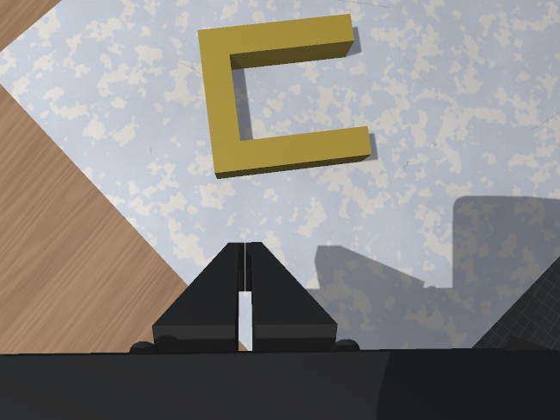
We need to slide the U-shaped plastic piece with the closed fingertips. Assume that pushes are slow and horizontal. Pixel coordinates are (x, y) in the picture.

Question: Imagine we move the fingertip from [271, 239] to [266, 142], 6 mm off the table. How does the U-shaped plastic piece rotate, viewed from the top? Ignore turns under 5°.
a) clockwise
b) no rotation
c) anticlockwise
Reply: b
